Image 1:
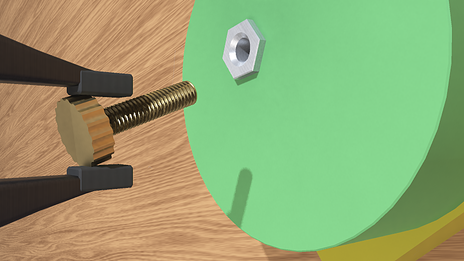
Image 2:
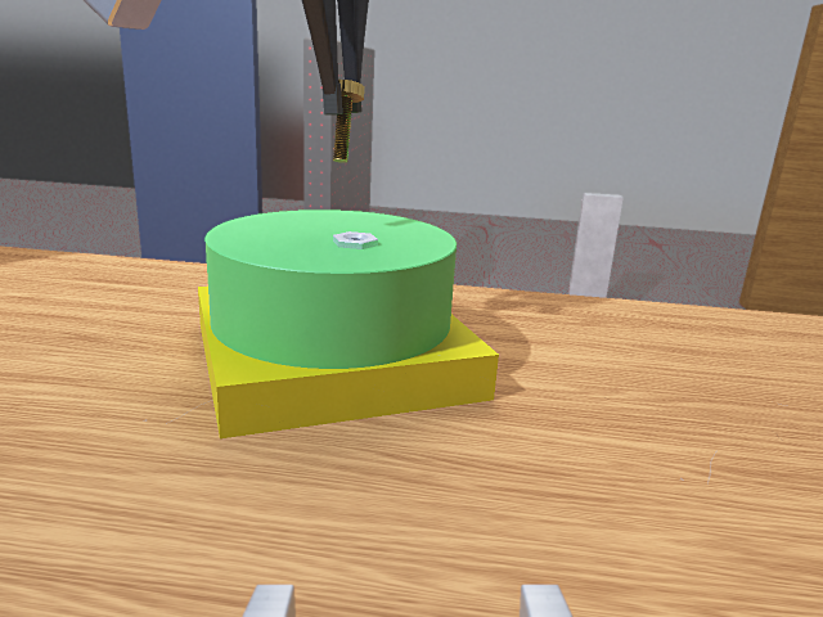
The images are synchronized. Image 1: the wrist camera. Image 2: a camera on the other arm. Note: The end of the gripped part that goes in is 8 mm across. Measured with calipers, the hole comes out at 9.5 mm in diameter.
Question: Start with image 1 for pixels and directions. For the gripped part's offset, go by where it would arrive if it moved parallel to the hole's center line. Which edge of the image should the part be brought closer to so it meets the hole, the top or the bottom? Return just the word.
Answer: top
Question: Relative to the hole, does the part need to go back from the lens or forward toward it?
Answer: Back from the lens, 21.0 mm.
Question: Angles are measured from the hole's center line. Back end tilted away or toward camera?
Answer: toward
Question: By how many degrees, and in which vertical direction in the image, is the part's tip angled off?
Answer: 18° up
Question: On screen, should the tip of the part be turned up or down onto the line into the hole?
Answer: down
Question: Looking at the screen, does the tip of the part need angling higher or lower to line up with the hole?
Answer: Lower
